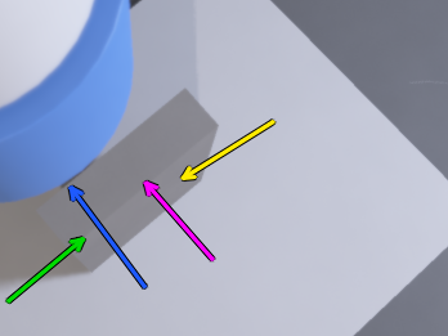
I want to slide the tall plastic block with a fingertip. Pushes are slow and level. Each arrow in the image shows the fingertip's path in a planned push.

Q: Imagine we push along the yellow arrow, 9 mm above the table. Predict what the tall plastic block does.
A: It slides along with almost no turn.
